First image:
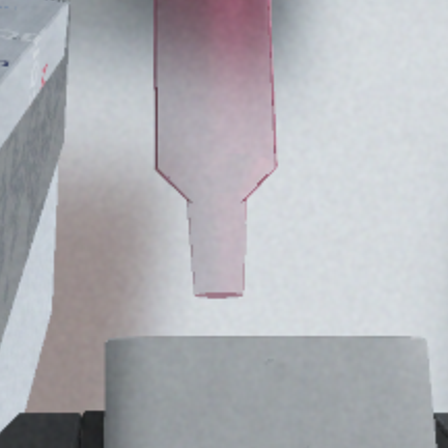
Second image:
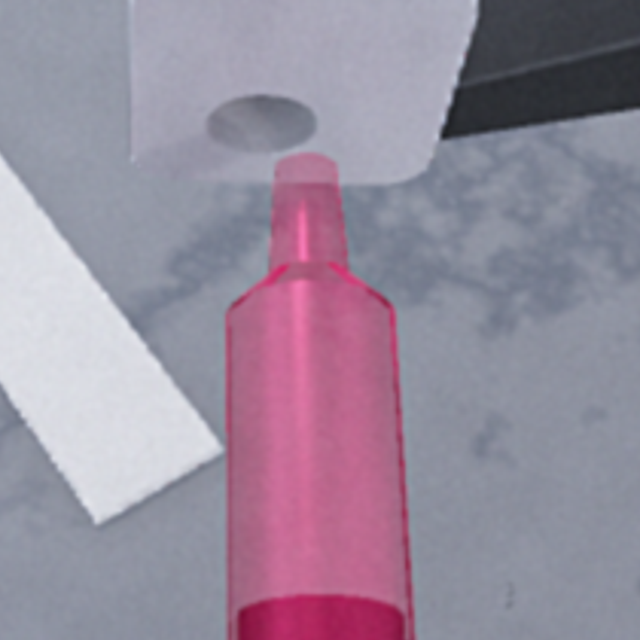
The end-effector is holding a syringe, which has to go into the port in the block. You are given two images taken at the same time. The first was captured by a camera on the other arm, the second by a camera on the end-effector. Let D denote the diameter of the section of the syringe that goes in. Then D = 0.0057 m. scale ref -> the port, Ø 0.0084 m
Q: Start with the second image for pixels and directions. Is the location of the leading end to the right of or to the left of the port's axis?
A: right
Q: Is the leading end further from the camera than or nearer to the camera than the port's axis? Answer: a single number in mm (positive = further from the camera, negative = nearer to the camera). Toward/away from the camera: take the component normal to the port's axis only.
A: -1
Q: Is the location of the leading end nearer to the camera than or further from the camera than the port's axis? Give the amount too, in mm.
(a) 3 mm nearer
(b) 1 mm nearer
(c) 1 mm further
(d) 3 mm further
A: b
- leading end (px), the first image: [219, 295]
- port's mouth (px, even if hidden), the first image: [202, 348]
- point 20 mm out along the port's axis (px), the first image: [197, 139]
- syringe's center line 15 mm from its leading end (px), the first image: [215, 136]
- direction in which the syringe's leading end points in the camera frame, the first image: [0.00, 0.94, -0.33]
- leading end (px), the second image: [305, 168]
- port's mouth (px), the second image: [261, 125]
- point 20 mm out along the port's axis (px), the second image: [265, 373]
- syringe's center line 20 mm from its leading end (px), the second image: [313, 428]
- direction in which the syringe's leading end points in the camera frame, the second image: [0.03, -0.86, 0.51]
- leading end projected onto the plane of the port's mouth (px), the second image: [303, 115]
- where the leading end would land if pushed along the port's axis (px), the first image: [220, 346]
